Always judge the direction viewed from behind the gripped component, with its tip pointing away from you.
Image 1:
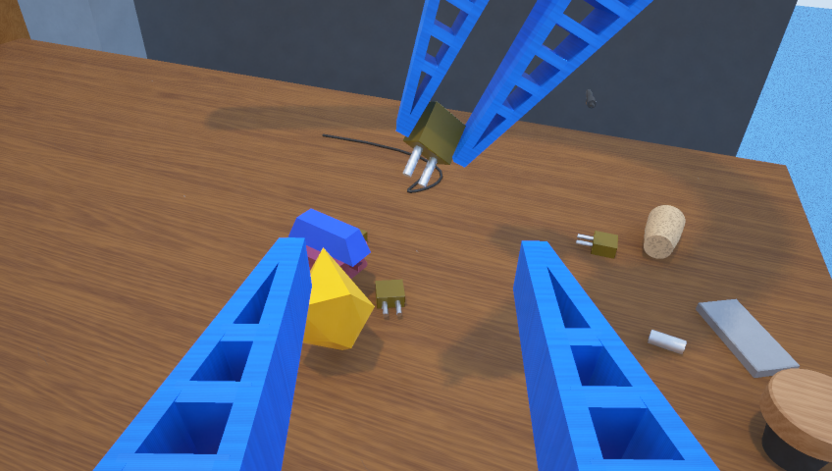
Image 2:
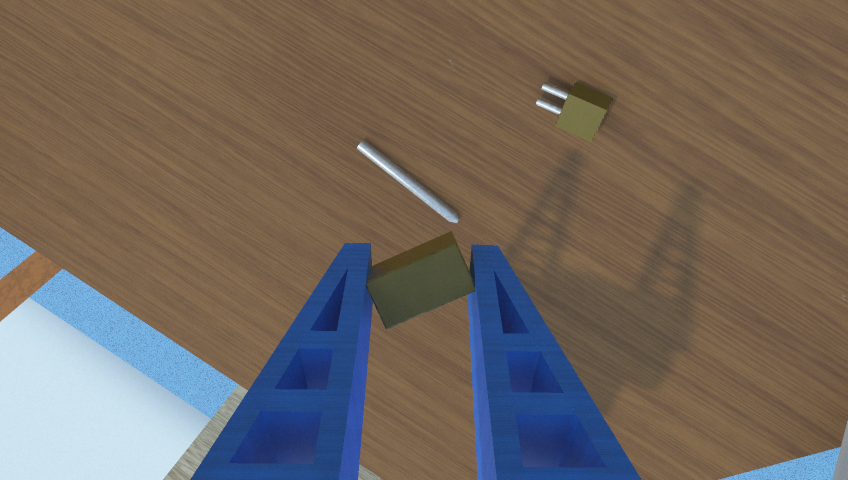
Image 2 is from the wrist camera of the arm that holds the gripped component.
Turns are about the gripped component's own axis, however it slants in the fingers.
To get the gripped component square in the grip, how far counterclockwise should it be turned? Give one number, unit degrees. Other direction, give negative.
-25
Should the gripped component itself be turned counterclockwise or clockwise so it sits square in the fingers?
clockwise
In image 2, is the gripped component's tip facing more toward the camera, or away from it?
away
